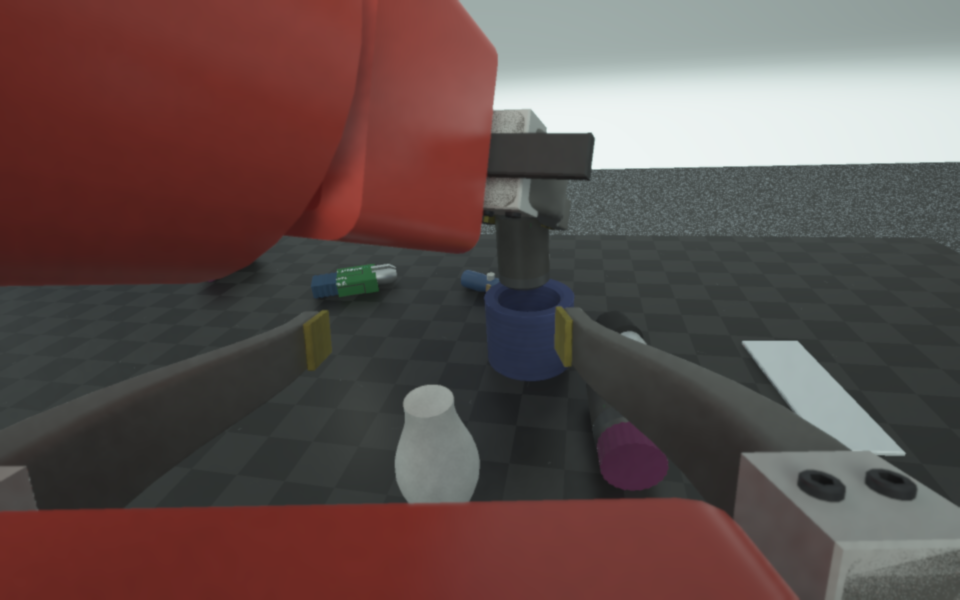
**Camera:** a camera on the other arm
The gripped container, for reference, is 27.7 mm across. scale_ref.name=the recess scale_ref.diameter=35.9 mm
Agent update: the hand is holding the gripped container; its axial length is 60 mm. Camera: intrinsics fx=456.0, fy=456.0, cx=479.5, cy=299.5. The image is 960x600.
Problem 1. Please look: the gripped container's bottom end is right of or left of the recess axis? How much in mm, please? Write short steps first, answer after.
Bottom at [524, 281], recess at [528, 295]
Gap along the axis ≈ 12.1 mm
Pushed straight in, it lands at [524, 301]
Its miss has a component of 4.3 px left
Scale that way ≈ 1.78 px/mm
Offset = 4.3 / 1.78 = 2.4 mm
Answer: left, 2.4 mm
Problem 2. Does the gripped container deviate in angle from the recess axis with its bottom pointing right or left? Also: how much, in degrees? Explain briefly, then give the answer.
Bottom at [524, 281]
30 mm back along its center line: [522, 228]
If it were straight, that would be at [523, 228]
The difference has a component of 1.2 px left
At about 1.94 px/mm, that's 1.2 / 1.94 = 0.6 mm
Its tail end leans asin(0.6 / 30) = 1° that way, so its bottom points right
Answer: right, 1°
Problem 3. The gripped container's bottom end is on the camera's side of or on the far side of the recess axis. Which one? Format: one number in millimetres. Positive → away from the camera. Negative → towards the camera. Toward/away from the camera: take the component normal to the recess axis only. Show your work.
Bottom at [524, 281], recess at [528, 295]
Gap along the axis ≈ 12.1 mm
Pushed straight in, it lands at [524, 301]
Its miss has a component of 6.1 px towards the camera
Scale that way ≈ 0.8 px/mm
Offset = 6.1 / 0.8 = 7.6 mm
Answer: -7.6
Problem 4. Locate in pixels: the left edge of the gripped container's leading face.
[502, 282]
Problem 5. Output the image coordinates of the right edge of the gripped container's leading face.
[546, 280]
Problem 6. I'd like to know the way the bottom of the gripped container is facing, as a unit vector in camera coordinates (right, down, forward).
[0.08, 0.90, 0.43]
